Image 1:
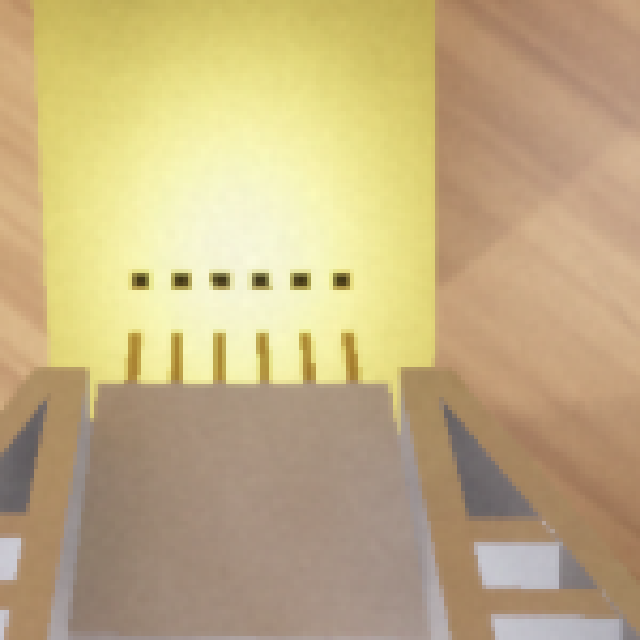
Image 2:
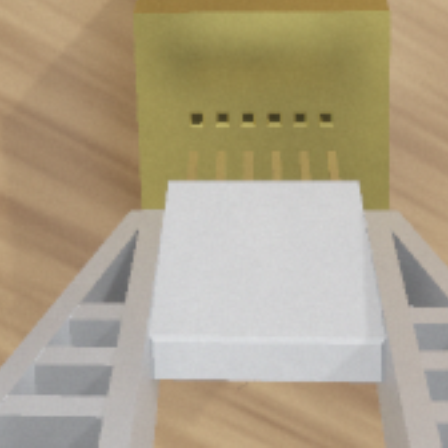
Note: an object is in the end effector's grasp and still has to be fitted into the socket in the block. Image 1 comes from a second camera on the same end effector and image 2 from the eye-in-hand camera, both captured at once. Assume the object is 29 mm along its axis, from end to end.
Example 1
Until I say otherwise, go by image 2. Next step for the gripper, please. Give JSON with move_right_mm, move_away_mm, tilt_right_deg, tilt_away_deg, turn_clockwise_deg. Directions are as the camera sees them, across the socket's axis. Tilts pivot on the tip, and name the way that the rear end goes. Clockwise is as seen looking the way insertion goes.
{"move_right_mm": 0.0, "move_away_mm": -0.1, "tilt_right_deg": 0, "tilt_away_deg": 0, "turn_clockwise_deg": 0}
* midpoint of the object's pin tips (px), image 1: x=241, y=336
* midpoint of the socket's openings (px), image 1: x=240, y=280
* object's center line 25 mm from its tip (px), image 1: x=247, y=617
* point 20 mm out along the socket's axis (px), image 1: x=245, y=467
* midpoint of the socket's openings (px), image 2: x=261, y=119
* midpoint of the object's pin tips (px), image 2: x=262, y=154
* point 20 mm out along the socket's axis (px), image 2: x=263, y=233
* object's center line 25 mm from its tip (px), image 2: x=266, y=325
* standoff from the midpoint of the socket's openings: 0.0069 m
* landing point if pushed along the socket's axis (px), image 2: x=261, y=120
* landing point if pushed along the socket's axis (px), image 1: x=240, y=279

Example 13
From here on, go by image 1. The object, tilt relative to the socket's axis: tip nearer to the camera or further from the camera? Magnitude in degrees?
0 deg
